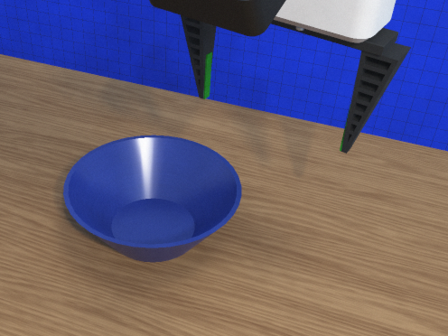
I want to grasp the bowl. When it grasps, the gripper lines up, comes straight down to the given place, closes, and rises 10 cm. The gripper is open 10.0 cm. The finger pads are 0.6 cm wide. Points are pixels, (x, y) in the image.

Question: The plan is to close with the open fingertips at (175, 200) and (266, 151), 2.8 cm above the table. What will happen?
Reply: It swings in the fingers, since they grip too far from its center of mass.
